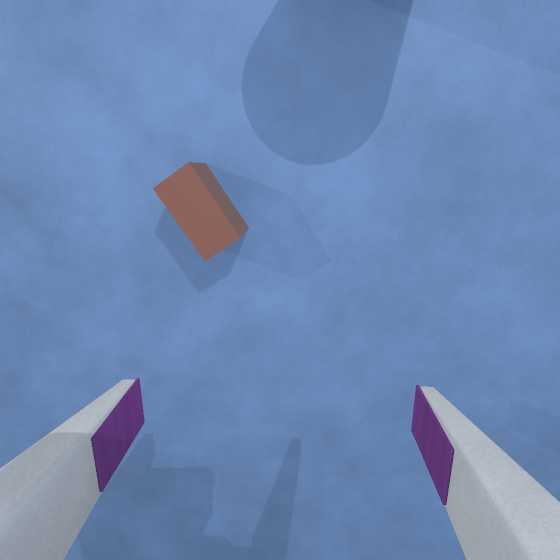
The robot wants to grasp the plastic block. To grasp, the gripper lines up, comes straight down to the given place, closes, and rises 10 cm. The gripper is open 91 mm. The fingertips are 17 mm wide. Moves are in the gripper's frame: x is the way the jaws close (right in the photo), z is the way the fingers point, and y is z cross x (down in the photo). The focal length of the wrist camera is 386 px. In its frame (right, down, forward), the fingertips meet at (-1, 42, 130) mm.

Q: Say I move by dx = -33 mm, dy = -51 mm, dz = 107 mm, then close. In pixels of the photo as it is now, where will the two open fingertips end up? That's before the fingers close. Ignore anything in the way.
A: (150, 214) and (309, 215)

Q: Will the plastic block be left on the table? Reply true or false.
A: false

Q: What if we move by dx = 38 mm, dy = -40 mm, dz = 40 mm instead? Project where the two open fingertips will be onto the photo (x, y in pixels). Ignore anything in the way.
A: (262, 259) and (490, 262)

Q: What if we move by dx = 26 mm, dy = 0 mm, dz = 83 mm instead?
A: (247, 313) and (417, 316)

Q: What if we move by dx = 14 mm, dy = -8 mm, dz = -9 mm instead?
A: (172, 394) and (471, 402)

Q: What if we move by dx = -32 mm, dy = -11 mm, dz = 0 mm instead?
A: (46, 370) and (317, 377)

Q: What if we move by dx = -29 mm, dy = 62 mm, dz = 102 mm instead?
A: (169, 392) and (311, 396)

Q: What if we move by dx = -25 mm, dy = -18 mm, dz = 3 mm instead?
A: (66, 347) and (336, 353)

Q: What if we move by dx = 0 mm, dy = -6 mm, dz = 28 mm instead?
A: (167, 348) and (394, 353)
